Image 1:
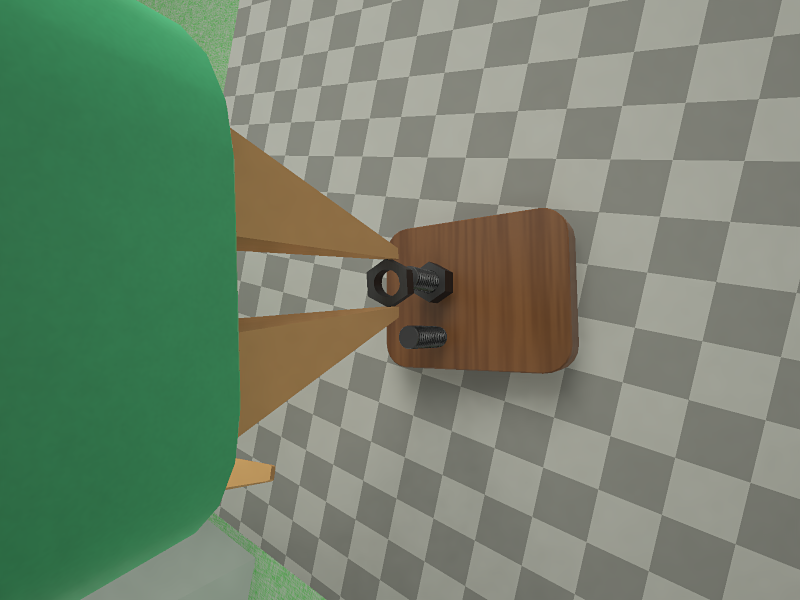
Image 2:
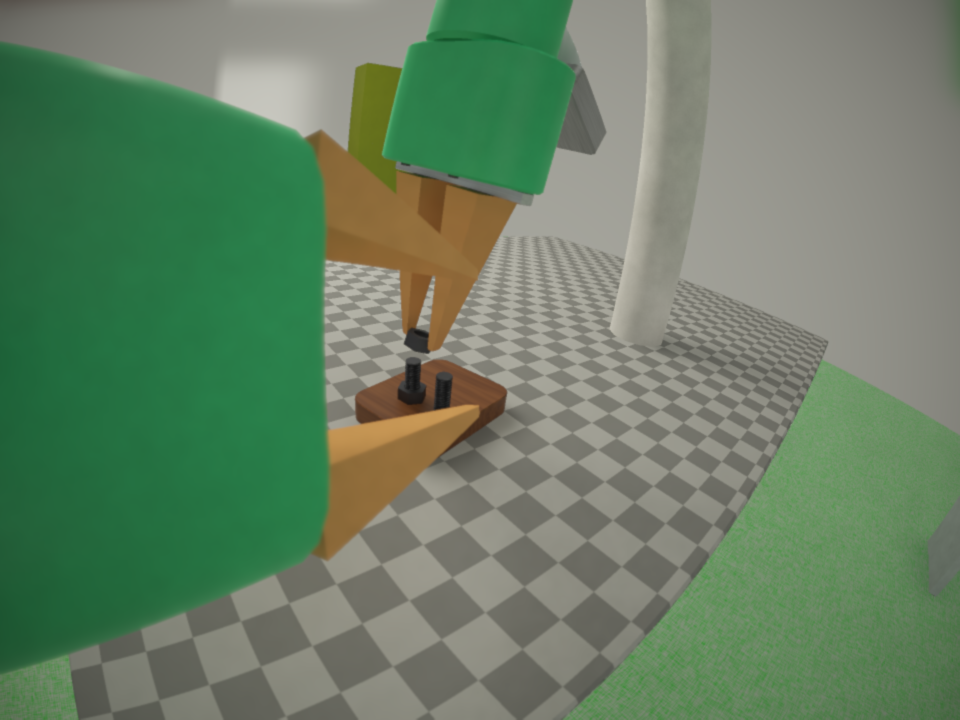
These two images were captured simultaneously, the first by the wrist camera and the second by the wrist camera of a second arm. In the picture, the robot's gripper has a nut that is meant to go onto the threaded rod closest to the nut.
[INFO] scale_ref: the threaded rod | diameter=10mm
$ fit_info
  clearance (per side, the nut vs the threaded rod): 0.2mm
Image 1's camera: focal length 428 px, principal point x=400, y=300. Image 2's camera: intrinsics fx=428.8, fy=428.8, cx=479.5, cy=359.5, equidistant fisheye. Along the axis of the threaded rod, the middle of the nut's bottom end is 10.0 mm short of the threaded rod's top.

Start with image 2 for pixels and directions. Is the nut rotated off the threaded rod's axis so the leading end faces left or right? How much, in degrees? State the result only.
15 degrees left
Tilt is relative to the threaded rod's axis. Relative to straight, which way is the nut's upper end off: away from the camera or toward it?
Its upper end is off away from the camera.
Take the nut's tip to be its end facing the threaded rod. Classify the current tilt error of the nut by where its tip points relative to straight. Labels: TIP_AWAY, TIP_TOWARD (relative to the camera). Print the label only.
TIP_TOWARD
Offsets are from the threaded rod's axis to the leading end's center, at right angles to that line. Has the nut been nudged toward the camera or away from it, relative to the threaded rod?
Toward it
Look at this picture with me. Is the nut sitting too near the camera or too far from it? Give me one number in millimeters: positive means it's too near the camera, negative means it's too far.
+2.6 mm
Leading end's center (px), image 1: x=394, y=282
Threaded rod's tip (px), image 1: x=408, y=277
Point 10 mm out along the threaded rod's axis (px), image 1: x=394, y=274
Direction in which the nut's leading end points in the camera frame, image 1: [0.31, -0.06, 0.95]
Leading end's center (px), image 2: x=417, y=347
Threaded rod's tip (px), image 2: x=413, y=360
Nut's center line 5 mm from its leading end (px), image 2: x=420, y=339
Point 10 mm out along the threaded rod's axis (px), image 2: x=414, y=345
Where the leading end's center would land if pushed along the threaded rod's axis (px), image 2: x=416, y=362
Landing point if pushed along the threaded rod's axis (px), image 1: x=407, y=285
